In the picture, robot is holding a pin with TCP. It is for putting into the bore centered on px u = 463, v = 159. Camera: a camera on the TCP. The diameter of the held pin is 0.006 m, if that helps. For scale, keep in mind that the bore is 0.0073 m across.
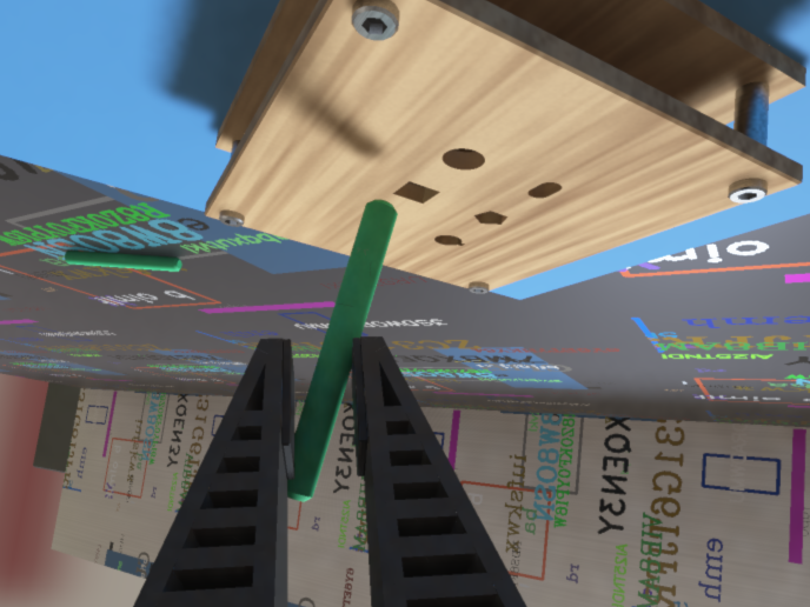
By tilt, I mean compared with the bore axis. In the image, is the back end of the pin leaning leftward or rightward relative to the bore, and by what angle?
Leftward, 9°
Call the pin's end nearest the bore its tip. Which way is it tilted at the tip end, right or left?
right
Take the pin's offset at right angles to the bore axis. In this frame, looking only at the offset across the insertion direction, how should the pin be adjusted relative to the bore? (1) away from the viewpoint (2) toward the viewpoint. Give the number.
2
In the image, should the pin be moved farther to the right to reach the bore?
Yes
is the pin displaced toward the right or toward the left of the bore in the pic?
toward the left
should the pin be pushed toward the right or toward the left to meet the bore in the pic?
toward the right
